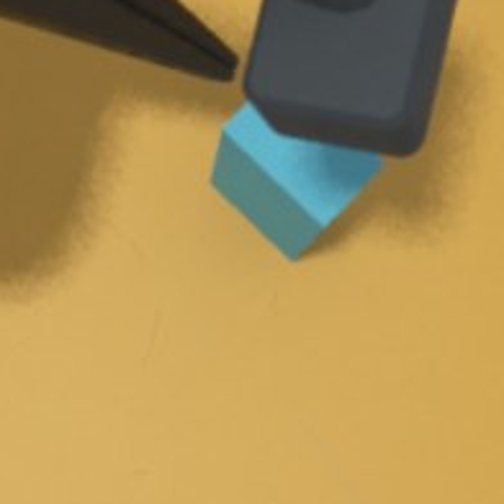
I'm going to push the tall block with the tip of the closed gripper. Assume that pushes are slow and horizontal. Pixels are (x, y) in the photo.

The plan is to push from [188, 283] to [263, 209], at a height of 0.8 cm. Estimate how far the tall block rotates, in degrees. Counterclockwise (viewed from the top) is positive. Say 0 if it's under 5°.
0
